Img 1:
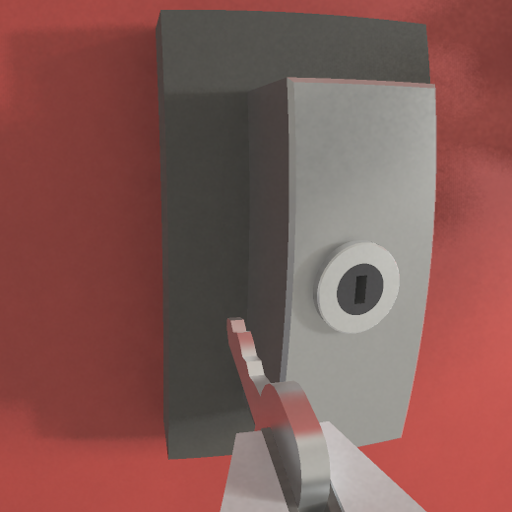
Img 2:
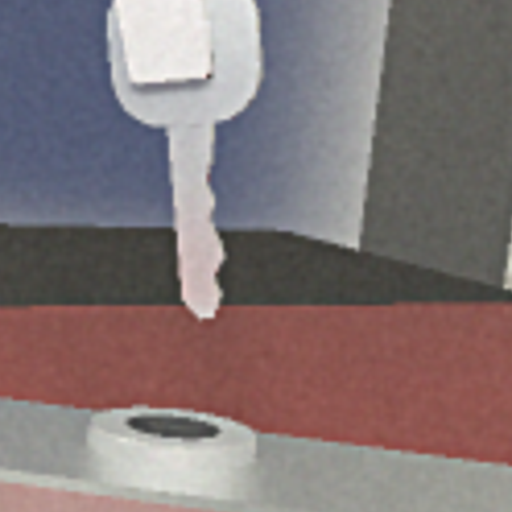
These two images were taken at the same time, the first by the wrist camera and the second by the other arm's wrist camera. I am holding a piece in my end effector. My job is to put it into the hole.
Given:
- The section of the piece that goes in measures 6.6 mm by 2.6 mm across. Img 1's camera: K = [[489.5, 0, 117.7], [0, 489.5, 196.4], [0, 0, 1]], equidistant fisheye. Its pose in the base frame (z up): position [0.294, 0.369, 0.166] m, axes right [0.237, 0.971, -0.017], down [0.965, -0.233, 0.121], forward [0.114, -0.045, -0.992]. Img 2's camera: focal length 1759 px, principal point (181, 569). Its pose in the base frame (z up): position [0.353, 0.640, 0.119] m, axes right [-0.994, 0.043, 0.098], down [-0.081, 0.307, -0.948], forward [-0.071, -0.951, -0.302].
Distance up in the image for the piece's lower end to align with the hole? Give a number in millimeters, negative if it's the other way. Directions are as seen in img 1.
2.4
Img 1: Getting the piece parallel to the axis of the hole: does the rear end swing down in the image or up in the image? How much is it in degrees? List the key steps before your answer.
Tip at (233, 321)
30 mm back along its center line: (271, 424)
If it were straight, that would be at (274, 395)
The difference has a component of 31.9 px down in the image
At about 5.69 px/mm, that's 31.9 / 5.69 = 5.6 mm
Its rear end leans asin(5.6 / 30) = 11° that way, so its tip points up in the image
Answer: up, 11°
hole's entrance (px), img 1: (360, 289)
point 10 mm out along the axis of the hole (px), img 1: (380, 303)
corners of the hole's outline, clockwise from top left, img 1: (356, 276), (367, 275), (364, 303), (354, 304)
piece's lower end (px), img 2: (207, 317)
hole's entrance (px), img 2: (173, 426)
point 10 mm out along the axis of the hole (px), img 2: (180, 351)
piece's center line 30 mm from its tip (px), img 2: (190, 108)
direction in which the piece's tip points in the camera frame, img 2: [0.09, 0.96, 0.28]
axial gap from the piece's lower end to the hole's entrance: 9.4 mm
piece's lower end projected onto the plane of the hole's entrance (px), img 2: (201, 379)
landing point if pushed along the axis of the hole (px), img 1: (224, 306)
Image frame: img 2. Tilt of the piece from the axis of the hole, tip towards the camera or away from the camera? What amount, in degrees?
towards, 1°
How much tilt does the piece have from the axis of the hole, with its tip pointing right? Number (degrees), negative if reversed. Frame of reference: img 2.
11
